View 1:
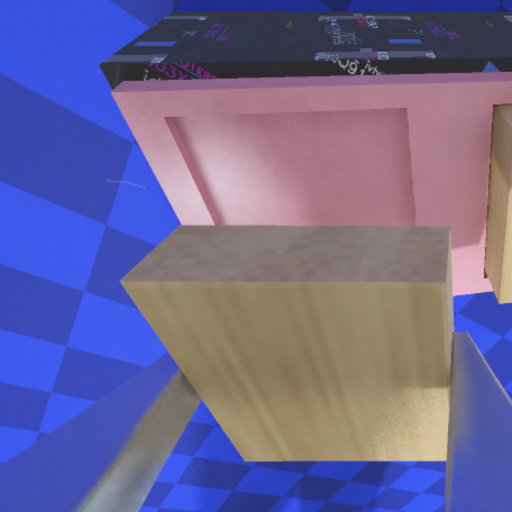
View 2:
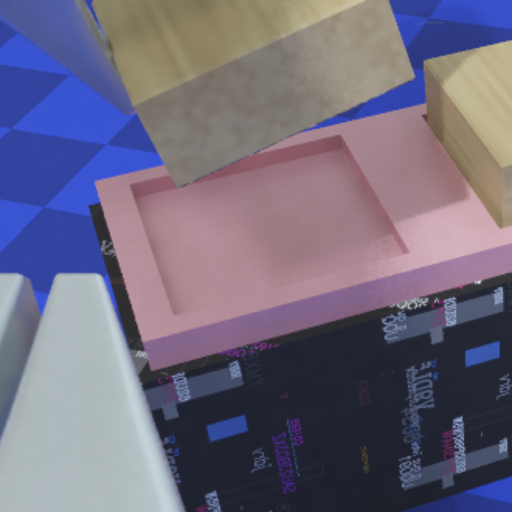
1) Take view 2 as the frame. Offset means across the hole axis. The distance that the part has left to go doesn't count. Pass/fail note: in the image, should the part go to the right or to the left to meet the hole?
To the left

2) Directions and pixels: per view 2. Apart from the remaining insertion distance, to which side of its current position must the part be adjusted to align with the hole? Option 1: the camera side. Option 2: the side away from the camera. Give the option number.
2

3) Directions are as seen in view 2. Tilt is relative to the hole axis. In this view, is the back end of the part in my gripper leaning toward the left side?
Yes

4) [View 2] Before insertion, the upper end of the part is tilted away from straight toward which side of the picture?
Left

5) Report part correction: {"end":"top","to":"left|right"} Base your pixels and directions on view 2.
{"end":"top","to":"right"}
